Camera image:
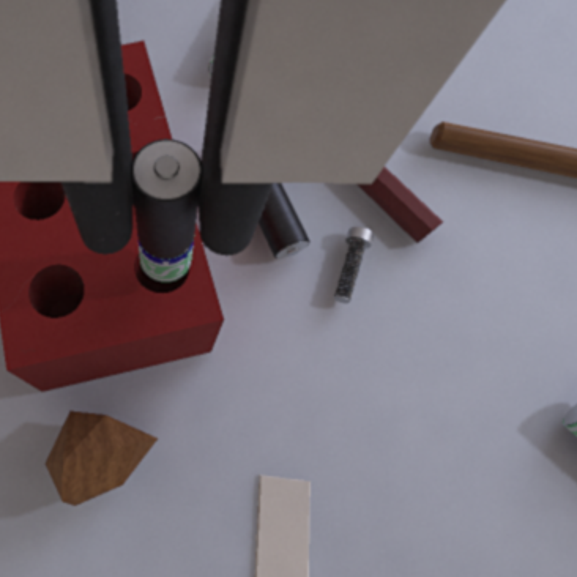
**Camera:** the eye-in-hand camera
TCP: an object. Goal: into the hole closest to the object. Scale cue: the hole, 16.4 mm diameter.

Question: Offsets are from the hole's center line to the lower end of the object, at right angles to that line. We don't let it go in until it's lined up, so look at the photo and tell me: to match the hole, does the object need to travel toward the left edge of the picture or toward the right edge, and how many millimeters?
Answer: Toward the left edge, 1 mm
